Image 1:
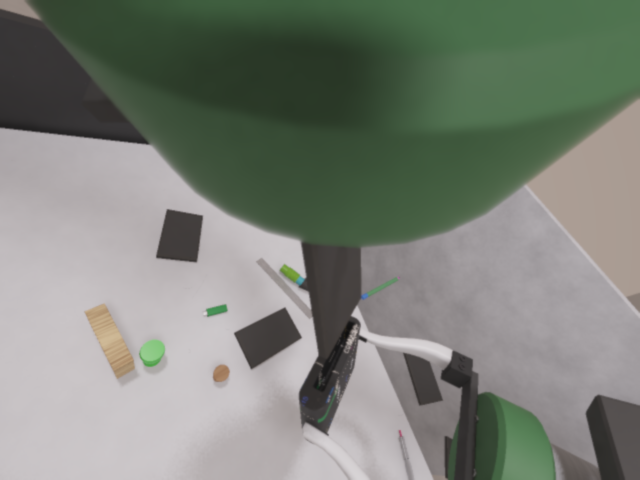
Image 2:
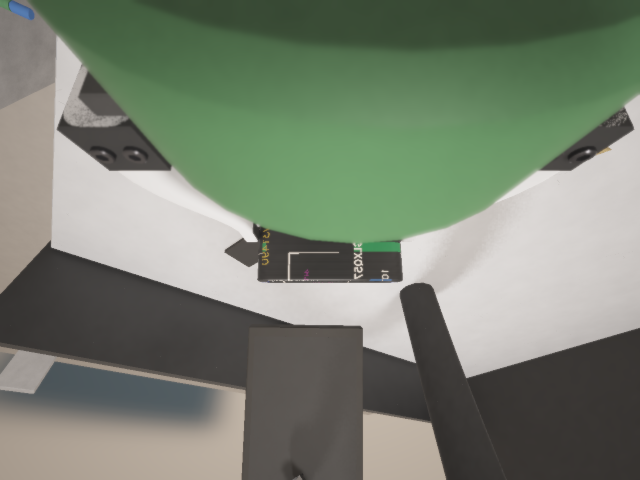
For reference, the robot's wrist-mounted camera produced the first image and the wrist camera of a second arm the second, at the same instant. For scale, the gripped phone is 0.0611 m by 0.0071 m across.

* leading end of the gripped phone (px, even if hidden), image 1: (341, 323)
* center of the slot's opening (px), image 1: (336, 351)
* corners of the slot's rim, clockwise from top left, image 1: (346, 319), (355, 322), (322, 391), (312, 386)
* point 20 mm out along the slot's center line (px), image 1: (337, 336)
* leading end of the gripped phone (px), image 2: (306, 325)
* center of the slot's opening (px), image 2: (322, 281)
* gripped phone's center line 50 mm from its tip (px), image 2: (303, 424)
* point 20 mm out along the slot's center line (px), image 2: (322, 318)
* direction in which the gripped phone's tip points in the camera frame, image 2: [0.02, -0.99, 0.11]
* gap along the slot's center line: 2.39 cm
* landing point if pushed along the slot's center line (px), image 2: (306, 281)
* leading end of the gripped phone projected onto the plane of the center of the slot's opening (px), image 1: (340, 341)
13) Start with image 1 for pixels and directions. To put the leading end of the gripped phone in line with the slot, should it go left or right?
left
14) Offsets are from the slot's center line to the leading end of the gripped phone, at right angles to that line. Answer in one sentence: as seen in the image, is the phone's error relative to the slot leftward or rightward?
Its error is rightward.
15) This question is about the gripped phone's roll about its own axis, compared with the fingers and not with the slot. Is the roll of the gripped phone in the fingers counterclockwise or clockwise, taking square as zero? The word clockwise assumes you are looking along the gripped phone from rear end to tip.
clockwise
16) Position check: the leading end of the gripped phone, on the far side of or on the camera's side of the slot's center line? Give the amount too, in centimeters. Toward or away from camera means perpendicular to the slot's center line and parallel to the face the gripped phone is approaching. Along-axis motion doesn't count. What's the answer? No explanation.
far side, 0.85 cm
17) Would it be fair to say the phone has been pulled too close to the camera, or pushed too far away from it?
pushed
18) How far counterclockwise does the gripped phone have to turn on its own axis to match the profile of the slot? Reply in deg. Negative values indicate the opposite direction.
2
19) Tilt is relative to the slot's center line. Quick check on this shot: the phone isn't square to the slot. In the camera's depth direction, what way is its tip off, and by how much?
Toward the camera, 3°
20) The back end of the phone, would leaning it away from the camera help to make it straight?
No
